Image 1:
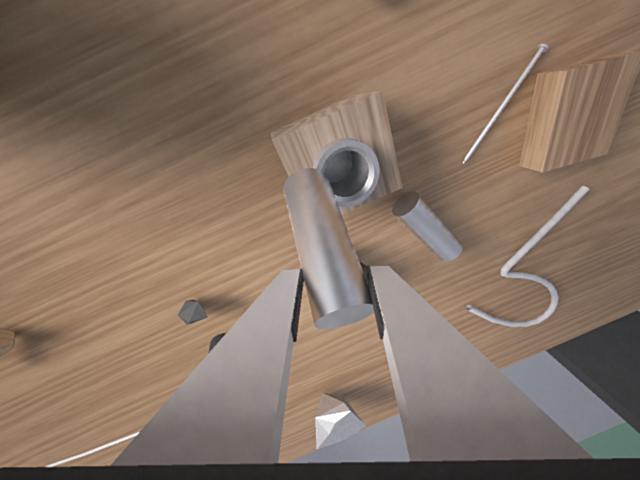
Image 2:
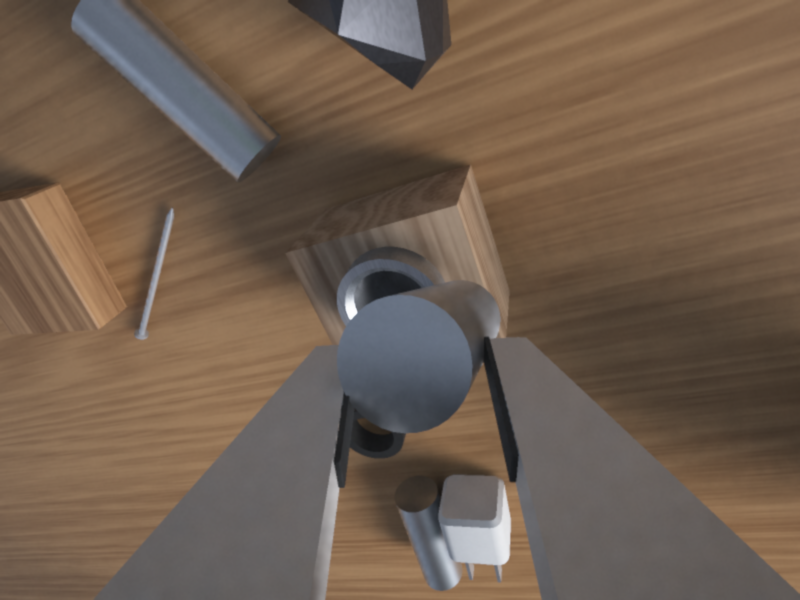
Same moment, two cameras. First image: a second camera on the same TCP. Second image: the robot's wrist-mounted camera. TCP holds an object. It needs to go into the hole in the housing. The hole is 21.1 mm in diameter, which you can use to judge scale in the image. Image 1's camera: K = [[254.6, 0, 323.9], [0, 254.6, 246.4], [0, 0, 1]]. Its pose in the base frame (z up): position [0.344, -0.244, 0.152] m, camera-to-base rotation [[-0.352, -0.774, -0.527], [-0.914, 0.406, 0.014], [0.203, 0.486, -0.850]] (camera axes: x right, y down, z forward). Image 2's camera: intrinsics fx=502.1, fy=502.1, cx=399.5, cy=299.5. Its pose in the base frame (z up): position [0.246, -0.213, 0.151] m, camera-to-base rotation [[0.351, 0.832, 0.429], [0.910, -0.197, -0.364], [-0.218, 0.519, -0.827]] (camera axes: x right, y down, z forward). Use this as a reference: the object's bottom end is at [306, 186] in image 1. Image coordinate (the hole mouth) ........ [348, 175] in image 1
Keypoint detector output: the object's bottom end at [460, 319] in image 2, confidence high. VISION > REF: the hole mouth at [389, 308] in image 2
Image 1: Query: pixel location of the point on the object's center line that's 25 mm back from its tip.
[320, 233]
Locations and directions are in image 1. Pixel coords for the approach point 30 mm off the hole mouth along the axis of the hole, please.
[372, 197]
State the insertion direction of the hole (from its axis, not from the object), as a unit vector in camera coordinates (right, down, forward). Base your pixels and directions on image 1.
[-0.20, -0.49, 0.85]
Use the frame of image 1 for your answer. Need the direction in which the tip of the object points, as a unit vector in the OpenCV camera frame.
[-0.24, -0.82, 0.52]
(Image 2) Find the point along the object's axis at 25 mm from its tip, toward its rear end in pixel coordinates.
[443, 332]
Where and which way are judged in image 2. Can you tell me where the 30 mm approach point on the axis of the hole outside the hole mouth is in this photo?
[357, 381]
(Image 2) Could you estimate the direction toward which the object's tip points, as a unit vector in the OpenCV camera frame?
[0.26, -0.07, 0.96]
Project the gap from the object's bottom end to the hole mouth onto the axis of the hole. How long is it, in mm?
4.6 mm
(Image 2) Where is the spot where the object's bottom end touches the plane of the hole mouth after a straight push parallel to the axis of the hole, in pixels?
[462, 309]
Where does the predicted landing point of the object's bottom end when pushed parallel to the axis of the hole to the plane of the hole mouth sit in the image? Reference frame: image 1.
[305, 183]
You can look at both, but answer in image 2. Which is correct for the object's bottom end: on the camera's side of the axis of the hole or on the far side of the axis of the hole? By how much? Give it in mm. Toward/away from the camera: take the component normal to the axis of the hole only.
Camera's side, 7.1 mm
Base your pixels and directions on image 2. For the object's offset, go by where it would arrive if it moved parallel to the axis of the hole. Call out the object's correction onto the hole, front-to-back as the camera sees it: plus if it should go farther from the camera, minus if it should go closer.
+7.1 mm
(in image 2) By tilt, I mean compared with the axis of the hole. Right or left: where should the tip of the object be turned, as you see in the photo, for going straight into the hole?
left
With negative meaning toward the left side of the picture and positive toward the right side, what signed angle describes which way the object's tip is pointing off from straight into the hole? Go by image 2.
+10°
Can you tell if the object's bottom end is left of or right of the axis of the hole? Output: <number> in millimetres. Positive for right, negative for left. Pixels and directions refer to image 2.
18.3
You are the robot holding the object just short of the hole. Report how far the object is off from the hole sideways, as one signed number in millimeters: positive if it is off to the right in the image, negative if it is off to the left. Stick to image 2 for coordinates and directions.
+18.3 mm
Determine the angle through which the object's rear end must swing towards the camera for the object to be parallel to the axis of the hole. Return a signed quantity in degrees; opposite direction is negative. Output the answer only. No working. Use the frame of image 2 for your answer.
-25
